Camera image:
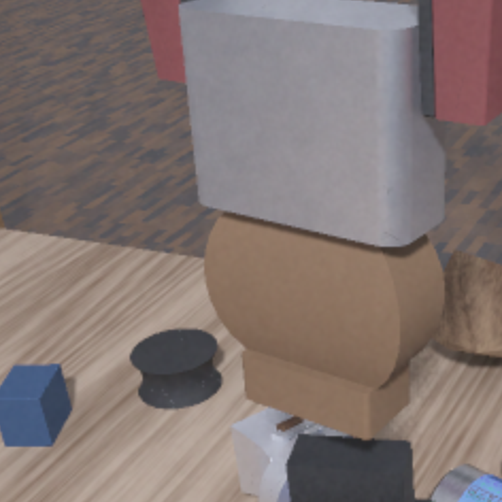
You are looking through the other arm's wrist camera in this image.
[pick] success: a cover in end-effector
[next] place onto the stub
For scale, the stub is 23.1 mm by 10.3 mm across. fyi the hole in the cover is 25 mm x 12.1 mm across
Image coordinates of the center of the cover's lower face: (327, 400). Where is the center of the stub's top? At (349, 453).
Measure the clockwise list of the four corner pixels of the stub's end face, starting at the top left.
(298, 433), (411, 441), (403, 473), (285, 465)

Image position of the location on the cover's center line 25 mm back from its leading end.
(321, 281)

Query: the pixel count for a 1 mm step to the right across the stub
5.1

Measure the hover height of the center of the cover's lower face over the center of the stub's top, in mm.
12.3

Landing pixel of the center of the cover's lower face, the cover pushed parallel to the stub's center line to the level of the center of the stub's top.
(332, 452)

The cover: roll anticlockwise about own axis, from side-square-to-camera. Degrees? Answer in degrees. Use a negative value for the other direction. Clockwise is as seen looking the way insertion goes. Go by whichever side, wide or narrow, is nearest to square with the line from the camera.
-36

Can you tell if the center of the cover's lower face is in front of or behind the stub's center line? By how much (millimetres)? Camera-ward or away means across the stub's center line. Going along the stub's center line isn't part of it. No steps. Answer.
0.7 mm behind

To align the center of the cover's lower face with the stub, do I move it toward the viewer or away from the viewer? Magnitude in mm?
0.7 mm toward

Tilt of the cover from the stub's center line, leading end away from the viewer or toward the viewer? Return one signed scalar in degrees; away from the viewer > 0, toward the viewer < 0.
-2

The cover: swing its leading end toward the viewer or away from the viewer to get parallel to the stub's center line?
away

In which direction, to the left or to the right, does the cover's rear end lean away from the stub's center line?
right

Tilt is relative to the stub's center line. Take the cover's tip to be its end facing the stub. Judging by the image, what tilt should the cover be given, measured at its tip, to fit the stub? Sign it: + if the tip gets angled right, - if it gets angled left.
3°

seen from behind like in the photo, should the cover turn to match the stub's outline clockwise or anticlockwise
anticlockwise

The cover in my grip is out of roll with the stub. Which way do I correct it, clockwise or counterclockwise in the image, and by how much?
Counterclockwise, by 21°.
